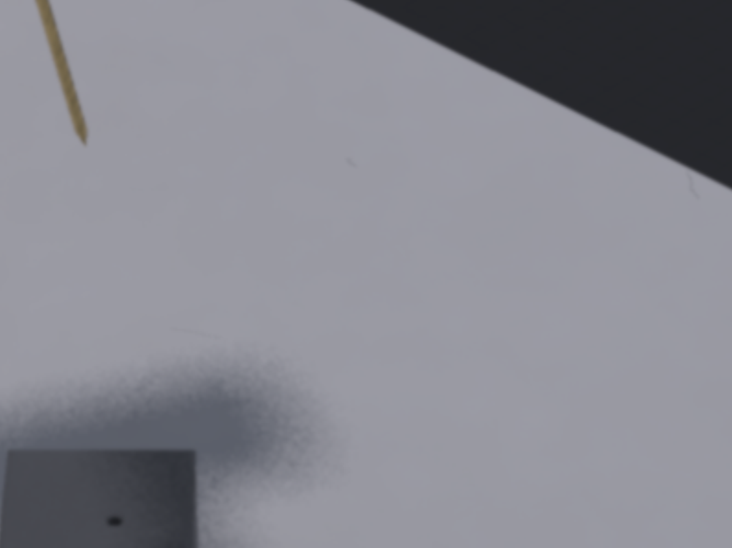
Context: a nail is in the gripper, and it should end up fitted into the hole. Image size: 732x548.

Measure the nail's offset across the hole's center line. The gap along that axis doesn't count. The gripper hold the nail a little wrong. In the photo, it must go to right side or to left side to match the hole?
Right side
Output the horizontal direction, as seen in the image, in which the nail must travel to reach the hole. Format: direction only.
right
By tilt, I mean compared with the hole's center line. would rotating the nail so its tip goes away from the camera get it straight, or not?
no
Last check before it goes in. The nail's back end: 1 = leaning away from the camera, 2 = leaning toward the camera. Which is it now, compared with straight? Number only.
2
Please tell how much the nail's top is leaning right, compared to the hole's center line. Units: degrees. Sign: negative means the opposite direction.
-12
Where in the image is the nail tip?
(85, 145)
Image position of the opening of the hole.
(114, 520)
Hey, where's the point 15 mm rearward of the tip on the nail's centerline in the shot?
(64, 75)
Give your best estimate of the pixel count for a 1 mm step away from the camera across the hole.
3.4
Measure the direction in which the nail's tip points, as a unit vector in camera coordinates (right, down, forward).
[0.13, 0.73, 0.67]
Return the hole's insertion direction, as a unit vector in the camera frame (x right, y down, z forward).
[-0.06, 0.79, 0.61]
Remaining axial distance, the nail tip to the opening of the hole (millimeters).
84.0 mm
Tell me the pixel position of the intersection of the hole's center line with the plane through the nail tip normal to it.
(99, 145)
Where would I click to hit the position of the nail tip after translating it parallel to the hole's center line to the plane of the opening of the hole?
(101, 520)
